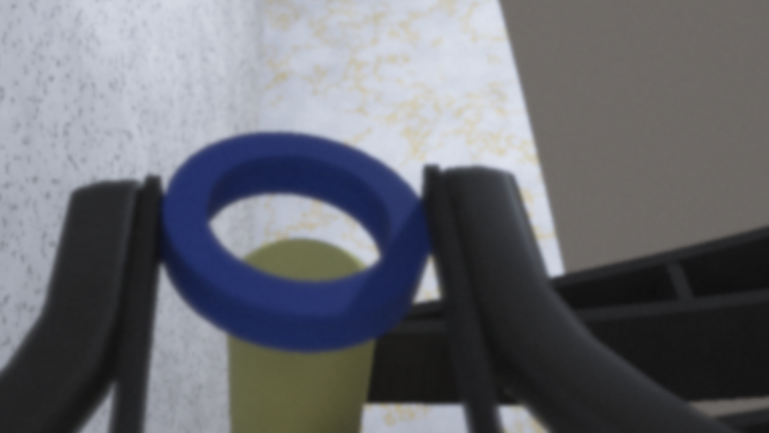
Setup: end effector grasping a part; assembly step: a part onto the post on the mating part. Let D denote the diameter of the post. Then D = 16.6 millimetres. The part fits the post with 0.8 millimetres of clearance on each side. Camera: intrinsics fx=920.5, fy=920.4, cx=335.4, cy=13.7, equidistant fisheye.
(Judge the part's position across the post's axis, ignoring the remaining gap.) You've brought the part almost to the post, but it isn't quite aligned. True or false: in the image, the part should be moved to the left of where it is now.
False
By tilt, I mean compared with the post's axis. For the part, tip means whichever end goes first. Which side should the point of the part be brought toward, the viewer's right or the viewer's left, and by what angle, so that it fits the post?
The viewer's right, 6°
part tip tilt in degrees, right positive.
-6
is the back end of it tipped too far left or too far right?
right
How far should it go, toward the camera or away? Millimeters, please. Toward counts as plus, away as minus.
-1.8 mm
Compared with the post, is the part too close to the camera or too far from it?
Too close
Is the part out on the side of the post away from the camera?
No
